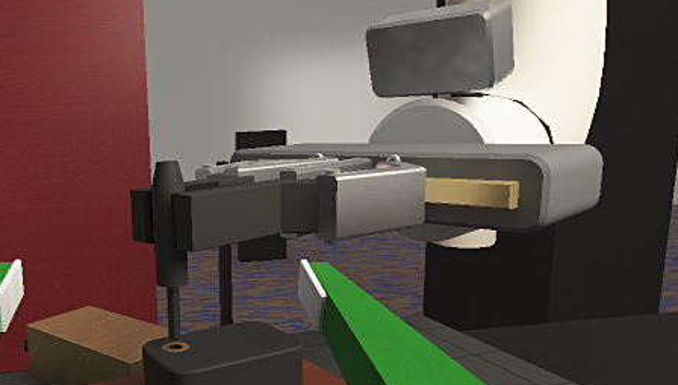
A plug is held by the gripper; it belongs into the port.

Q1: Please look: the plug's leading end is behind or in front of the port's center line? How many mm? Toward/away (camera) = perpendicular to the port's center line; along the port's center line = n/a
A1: 0 mm
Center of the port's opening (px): (175, 346)
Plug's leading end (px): (174, 338)
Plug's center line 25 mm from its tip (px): (171, 261)
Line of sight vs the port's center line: 69°
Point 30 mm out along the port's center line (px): (171, 253)
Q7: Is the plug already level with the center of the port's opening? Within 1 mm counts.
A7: No
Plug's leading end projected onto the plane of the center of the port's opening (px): (175, 347)
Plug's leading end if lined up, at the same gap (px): (175, 338)
